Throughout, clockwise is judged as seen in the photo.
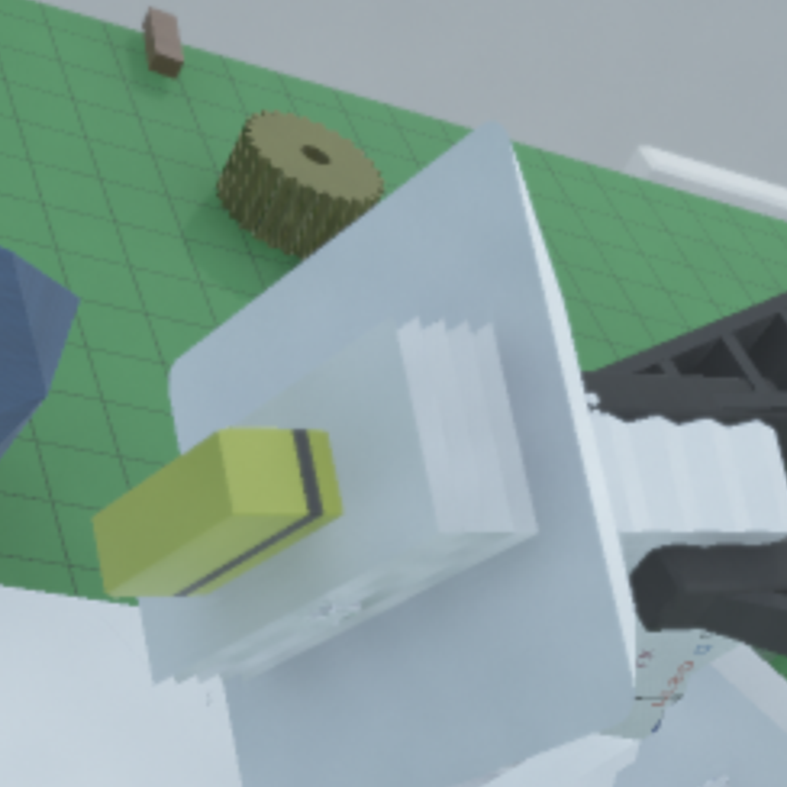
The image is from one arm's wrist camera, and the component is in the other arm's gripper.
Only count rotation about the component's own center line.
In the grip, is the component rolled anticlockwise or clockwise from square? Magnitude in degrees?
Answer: Clockwise, 22 deg
